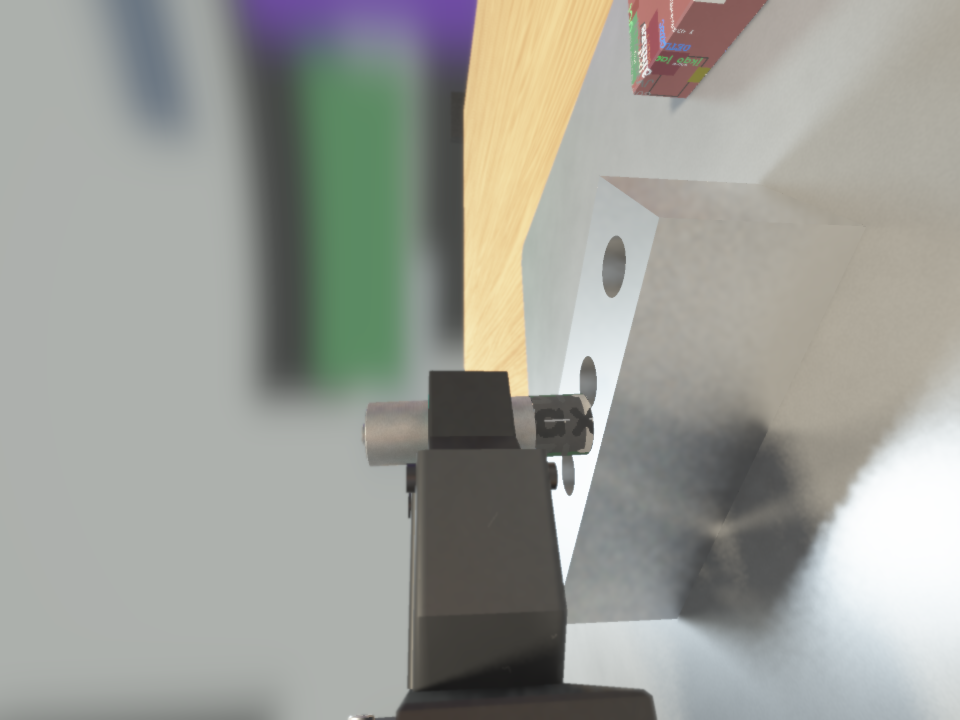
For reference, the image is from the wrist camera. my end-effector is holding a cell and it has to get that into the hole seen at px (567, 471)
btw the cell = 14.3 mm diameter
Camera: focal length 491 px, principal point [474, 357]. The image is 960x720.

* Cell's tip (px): [585, 423]
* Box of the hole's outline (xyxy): [561, 447, 575, 496]
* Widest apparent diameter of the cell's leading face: 61 px
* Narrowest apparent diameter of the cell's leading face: 19 px
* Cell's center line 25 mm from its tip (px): [479, 429]
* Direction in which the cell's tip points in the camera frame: [1.00, -0.04, 0.09]
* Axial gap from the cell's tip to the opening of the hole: 7.1 mm
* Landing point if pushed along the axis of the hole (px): [614, 423]
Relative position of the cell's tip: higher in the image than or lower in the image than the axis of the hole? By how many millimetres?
12.5 mm higher
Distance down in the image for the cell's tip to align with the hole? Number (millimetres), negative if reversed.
12.5
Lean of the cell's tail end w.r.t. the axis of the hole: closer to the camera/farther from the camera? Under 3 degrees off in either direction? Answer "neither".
neither
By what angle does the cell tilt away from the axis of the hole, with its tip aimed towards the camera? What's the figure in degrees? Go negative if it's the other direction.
1
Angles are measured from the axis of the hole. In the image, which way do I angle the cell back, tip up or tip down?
Tip down
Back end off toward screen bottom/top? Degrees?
Toward screen bottom, 2°
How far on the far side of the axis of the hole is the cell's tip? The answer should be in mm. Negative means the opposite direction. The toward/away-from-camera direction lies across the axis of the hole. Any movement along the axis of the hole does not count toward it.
-39.9
